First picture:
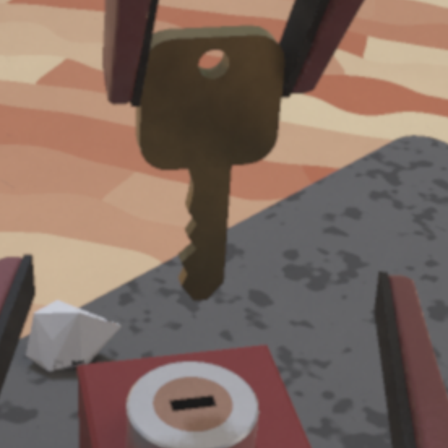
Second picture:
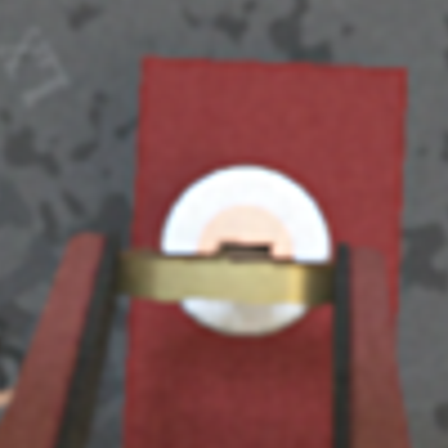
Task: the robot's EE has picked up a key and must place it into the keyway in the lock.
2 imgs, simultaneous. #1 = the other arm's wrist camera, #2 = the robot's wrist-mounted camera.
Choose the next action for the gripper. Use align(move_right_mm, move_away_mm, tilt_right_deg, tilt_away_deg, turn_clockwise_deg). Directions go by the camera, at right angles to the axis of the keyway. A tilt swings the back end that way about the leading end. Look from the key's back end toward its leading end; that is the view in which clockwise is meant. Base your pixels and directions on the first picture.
align(0.0, 0.0, 0, 0, 0)
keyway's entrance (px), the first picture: [192, 403]
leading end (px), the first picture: [198, 296]
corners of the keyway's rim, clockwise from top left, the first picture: [168, 400], [213, 395], [216, 406], [172, 412]
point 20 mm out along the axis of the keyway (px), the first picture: [198, 303]
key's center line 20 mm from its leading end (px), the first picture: [204, 181]
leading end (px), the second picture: [240, 259]
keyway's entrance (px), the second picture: [245, 251]
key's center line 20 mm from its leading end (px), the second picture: [233, 268]
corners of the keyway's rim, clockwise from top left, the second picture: [217, 239], [274, 242], [273, 263], [216, 261]
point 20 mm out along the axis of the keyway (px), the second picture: [240, 259]
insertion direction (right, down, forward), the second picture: [0.04, 0.03, 1.00]
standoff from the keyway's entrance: 21.4 mm
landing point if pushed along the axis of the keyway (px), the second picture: [245, 251]
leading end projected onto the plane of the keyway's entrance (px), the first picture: [192, 403]
